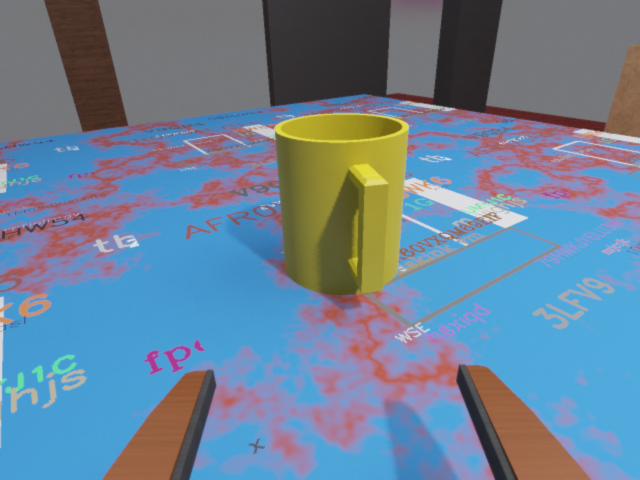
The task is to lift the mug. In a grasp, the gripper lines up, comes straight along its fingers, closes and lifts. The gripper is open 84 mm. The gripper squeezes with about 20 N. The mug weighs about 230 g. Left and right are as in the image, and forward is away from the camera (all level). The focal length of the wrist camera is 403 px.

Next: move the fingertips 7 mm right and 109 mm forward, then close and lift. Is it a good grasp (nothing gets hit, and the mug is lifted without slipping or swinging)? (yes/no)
yes

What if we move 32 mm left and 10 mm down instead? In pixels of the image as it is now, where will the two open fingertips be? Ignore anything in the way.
(131, 399) and (364, 394)

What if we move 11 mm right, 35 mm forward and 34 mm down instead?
(266, 372) and (447, 368)

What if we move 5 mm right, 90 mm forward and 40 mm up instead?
(254, 181) and (422, 177)

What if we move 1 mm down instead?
(216, 380) and (457, 375)
